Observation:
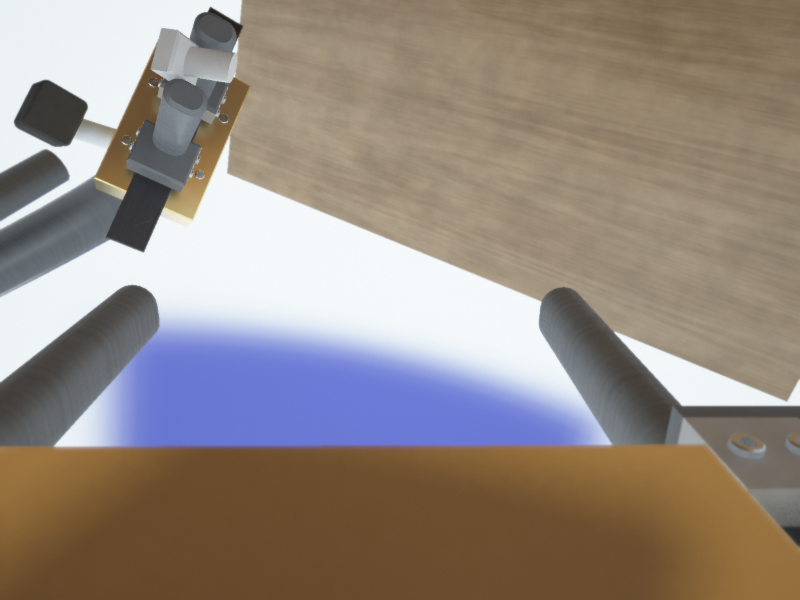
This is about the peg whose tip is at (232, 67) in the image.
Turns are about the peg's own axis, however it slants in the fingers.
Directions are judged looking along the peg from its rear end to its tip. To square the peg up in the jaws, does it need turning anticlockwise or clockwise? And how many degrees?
10 degrees anticlockwise

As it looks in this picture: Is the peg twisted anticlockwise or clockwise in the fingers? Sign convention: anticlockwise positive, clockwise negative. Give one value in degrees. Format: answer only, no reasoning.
10

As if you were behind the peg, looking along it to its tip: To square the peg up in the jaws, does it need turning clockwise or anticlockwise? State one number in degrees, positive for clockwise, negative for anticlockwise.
-10

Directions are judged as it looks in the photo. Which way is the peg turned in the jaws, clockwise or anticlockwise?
anticlockwise
